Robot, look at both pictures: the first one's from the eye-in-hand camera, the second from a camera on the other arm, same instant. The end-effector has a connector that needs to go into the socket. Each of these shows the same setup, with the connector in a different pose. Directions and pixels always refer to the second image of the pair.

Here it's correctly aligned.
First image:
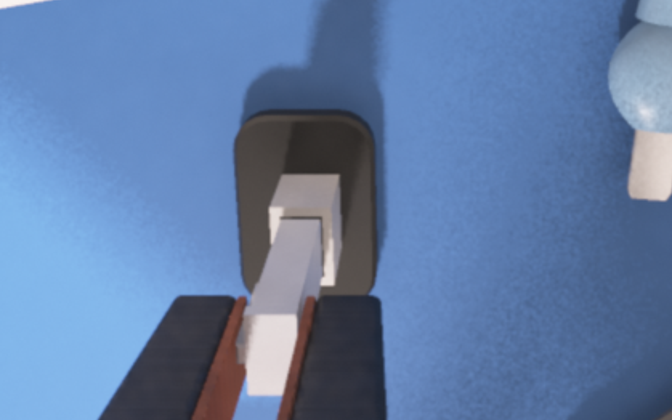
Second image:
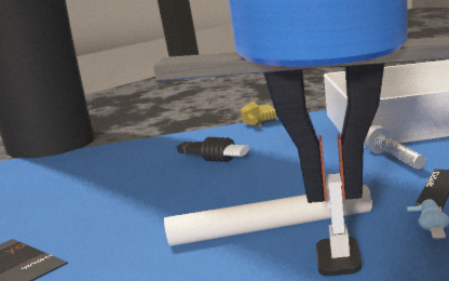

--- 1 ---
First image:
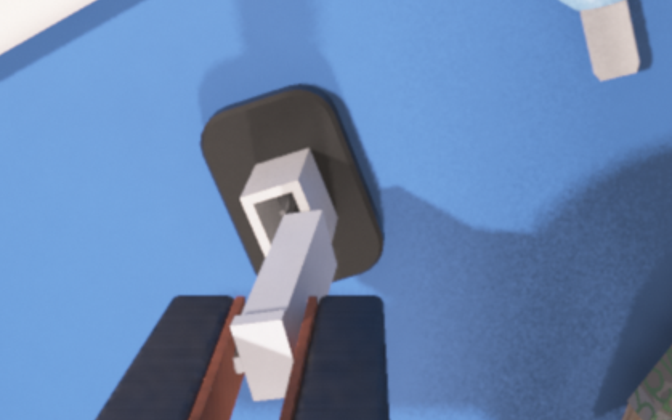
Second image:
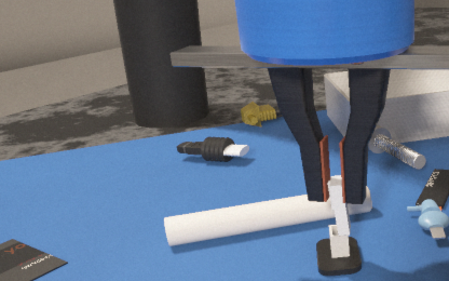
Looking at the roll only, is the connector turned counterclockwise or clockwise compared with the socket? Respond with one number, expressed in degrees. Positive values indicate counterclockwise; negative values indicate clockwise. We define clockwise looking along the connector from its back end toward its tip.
-8.0
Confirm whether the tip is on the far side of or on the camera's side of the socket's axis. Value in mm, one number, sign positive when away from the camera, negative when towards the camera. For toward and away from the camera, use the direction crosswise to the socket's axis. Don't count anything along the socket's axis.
-3
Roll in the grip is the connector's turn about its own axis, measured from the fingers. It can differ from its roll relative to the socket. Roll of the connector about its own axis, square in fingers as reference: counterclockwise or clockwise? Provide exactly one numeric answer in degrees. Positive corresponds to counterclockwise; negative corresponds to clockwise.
+11.1
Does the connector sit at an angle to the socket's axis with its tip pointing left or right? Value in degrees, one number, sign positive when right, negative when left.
+4.2
